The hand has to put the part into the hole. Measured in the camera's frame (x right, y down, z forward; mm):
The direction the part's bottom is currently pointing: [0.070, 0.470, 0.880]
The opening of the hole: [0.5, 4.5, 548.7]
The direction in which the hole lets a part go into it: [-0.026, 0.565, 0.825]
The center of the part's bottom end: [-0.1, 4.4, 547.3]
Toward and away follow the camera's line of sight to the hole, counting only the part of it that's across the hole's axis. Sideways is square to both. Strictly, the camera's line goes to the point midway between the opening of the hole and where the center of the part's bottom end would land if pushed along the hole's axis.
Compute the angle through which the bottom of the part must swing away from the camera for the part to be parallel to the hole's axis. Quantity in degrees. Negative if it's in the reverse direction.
-7
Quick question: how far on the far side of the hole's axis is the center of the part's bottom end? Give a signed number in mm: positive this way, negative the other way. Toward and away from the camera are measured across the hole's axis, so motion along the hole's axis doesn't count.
-0.8
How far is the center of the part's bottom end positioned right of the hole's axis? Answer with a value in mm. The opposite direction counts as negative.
-0.6
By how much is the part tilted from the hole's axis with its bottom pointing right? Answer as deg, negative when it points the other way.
5
